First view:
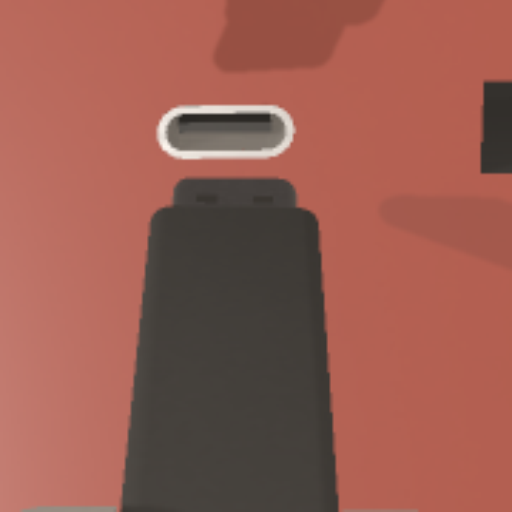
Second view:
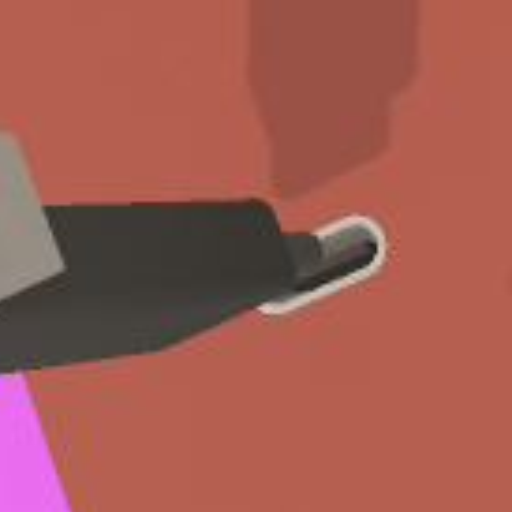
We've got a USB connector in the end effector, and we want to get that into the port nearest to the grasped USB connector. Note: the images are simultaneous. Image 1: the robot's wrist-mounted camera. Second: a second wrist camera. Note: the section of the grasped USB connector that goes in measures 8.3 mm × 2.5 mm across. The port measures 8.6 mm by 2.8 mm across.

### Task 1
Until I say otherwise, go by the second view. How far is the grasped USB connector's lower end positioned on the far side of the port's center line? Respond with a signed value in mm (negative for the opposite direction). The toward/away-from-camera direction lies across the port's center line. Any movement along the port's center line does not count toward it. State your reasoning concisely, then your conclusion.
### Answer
The second view: tip at [264, 270], port at [315, 265]
The first view: tip at [234, 193], port at [225, 131]
Let g be the gap along the axis, d the offset away from the second view's camera, and s the offset downward in the second view
s ≈ 0.6 mm
In the second view it looks 3.0 mm out along the axis: 0.37 g + 0.93 d = 3.0
In the first view it looks 4.1 mm out along the axis: 0.38 g - 0.56 d + 0.73 s = 4.1
Solving: g = 9.1 mm, d = -0.4 mm
So: -0.4

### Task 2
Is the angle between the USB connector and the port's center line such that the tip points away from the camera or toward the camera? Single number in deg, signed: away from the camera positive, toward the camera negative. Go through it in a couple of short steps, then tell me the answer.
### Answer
If it were straight, the USB connector would be seen about 23° from end-on
It's seen about 26° from end-on
Its back end leans 26 - 23 = 3° away from the camera, so its tip points toward the camera
So: -3

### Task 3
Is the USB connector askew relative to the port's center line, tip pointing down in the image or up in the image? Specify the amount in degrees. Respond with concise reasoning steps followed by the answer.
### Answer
Tip at [264, 270]
20 mm back along its center line: [96, 285]
If it were straight, that would be at [113, 255]
The difference has a component of 32.0 px down in the image
At about 19.32 px/mm, that's 32.0 / 19.32 = 1.7 mm
Its back end leans asin(1.7 / 20) = 5° that way, so its tip points up in the image
So: Up, 5°
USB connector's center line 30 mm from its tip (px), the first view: [230, 459]
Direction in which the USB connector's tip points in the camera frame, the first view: [0.00, -0.24, 0.97]
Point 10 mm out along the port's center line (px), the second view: [252, 258]
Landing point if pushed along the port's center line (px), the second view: [320, 275]
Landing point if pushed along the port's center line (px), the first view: [226, 141]
